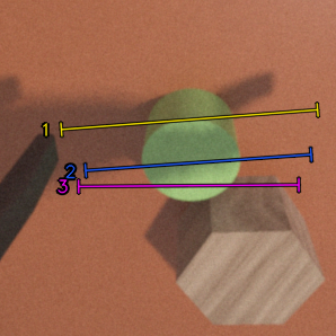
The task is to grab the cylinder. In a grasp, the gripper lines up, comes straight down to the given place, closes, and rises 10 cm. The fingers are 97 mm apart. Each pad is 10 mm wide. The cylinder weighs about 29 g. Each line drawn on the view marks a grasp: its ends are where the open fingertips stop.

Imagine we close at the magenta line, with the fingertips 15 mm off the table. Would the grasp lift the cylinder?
No
